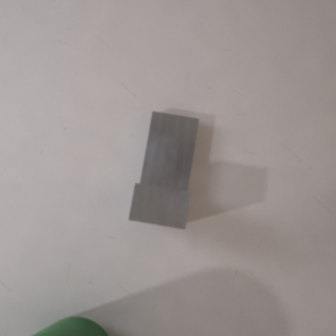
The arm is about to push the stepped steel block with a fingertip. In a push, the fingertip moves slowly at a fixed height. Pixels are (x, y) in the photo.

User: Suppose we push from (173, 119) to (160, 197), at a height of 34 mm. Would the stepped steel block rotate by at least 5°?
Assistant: No
